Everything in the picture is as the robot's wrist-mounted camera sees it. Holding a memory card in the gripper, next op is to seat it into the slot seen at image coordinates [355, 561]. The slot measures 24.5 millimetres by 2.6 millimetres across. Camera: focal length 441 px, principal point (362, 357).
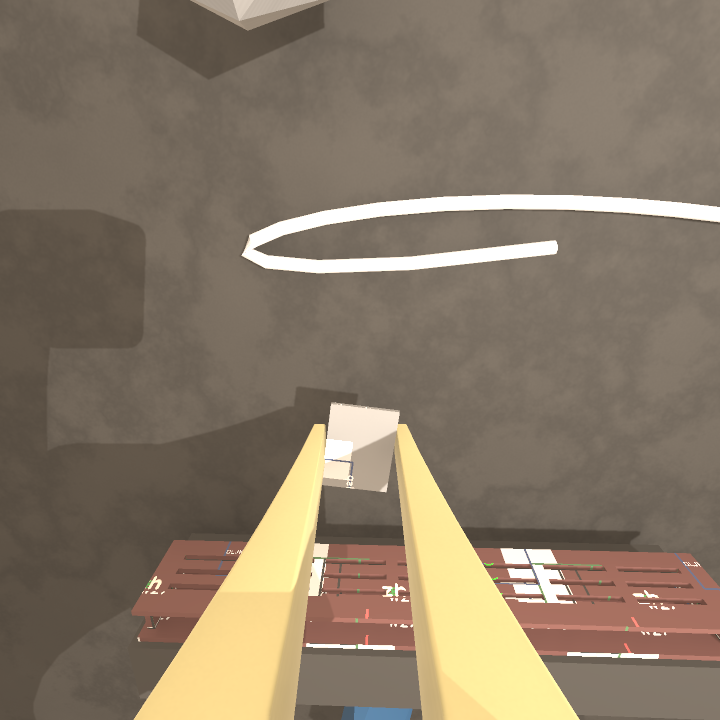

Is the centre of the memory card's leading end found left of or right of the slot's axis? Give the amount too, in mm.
0.6 mm left

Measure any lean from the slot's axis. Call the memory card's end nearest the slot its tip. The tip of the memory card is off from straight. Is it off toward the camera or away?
toward

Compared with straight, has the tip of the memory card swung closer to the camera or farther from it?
closer

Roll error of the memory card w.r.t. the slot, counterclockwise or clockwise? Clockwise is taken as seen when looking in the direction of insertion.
Counterclockwise

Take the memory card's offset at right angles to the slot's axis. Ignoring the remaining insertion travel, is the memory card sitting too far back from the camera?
No.

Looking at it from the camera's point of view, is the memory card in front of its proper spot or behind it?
front

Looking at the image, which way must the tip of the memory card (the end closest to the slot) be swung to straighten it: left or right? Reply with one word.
right

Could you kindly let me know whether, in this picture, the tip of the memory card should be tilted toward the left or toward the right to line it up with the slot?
The tip should be tilted toward the right.

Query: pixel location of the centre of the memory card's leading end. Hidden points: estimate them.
(353, 487)

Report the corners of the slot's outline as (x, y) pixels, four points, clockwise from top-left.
(326, 558), (385, 560), (386, 565), (325, 563)

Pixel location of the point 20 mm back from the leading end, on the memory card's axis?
(360, 438)

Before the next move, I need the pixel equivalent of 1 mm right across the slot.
2.5

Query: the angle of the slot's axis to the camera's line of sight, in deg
45

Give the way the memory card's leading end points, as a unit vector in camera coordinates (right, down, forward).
[-0.13, 0.95, 0.28]

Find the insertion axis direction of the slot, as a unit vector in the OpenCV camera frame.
[0.00, 0.94, 0.34]

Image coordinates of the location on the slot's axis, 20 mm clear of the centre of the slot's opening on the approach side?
(355, 521)

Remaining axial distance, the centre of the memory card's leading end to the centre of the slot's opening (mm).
38.7 mm

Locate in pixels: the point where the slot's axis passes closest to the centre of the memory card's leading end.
(355, 481)

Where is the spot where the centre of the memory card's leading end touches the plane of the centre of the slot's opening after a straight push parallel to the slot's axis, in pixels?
(354, 569)

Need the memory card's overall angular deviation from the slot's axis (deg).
8
